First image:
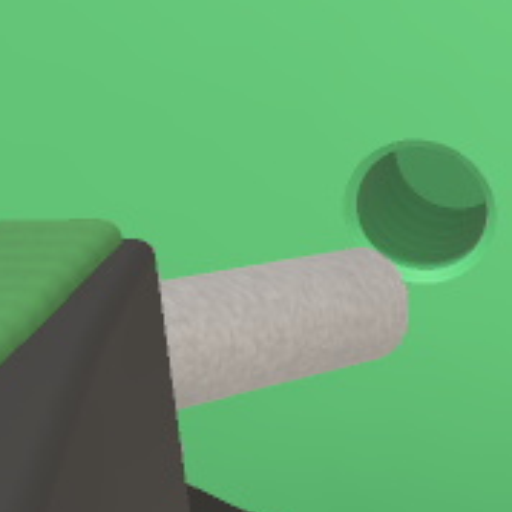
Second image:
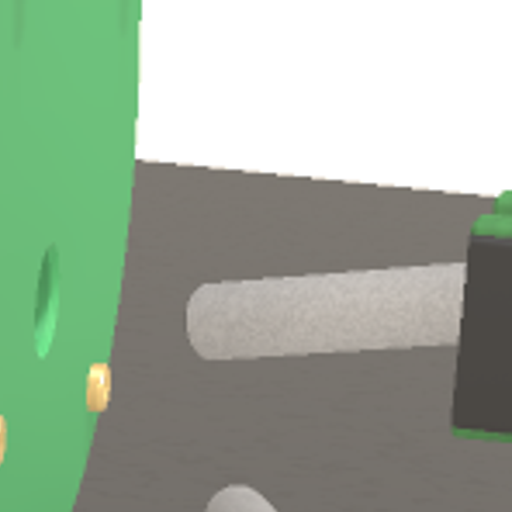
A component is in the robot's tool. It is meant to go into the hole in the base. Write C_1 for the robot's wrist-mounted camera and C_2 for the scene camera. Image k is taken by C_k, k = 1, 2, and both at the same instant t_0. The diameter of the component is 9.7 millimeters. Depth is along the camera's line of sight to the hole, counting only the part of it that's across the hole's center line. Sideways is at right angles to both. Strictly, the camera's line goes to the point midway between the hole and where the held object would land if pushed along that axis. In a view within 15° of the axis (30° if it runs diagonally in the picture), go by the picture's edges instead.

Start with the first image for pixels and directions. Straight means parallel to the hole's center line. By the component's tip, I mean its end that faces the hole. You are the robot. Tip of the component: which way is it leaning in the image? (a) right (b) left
a
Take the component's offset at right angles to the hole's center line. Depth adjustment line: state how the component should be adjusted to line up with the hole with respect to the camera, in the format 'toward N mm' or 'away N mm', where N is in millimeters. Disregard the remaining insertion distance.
toward 1 mm
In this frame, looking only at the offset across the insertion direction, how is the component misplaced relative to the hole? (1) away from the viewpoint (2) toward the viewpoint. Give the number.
1
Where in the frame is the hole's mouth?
[419, 212]
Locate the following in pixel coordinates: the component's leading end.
[373, 301]
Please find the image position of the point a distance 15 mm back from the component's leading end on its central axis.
[250, 327]
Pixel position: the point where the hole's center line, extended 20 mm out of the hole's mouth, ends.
[376, 288]
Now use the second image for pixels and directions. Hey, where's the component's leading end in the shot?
[202, 322]
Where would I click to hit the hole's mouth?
[47, 300]
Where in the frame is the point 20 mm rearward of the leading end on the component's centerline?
[328, 313]
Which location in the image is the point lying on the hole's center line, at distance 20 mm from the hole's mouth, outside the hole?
[200, 313]
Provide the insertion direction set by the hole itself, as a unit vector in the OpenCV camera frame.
[-0.96, -0.11, 0.24]
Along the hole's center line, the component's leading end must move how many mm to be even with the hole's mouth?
20 mm
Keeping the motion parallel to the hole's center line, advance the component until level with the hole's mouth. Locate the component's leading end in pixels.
[46, 309]
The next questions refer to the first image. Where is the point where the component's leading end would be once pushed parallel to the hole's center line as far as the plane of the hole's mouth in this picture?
[418, 223]
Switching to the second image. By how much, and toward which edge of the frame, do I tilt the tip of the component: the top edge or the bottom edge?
7° toward the top edge
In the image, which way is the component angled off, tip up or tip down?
Tip down
